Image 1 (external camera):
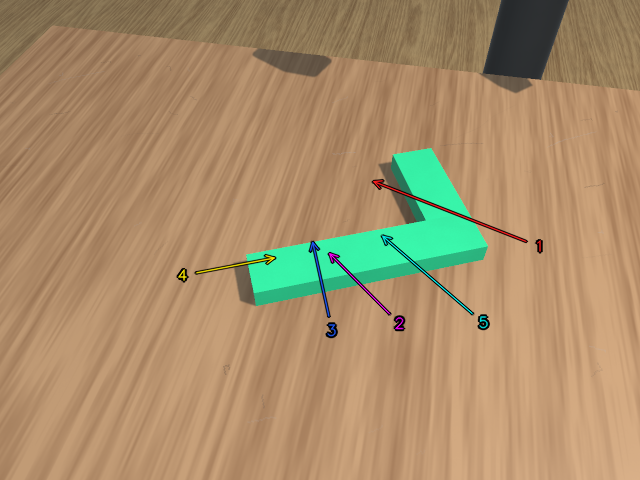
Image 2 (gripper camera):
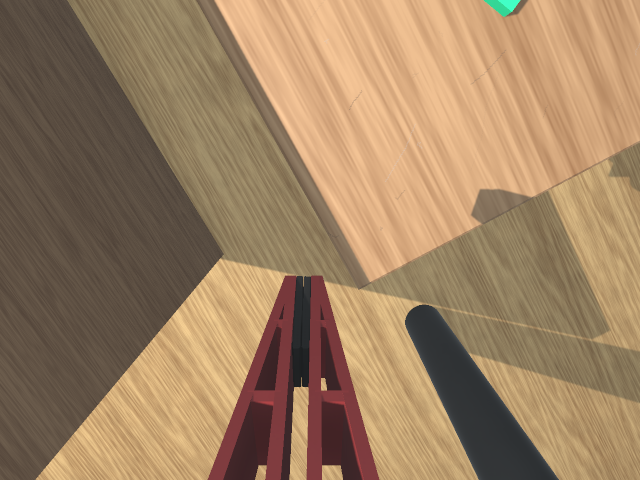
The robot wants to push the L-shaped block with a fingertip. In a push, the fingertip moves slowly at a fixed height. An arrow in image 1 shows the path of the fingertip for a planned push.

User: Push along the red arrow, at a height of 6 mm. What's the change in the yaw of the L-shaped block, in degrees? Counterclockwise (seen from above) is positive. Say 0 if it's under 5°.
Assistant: 33

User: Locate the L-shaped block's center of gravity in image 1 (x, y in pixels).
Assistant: (387, 234)
